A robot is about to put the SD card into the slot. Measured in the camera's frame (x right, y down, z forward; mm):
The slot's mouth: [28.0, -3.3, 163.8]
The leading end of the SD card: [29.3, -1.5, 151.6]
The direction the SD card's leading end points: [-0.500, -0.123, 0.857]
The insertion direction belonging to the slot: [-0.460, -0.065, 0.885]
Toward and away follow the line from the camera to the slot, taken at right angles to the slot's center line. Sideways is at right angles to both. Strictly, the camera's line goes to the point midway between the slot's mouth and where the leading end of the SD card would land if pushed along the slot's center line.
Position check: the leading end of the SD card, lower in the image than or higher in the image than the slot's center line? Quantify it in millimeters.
lower, 1 mm
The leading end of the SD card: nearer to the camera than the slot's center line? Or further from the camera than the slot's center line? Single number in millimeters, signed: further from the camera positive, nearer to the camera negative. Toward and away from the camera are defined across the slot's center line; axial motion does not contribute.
-4
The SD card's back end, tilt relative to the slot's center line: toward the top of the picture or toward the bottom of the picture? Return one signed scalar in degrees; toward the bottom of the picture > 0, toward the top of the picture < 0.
3
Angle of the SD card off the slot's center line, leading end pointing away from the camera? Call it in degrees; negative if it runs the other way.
-3
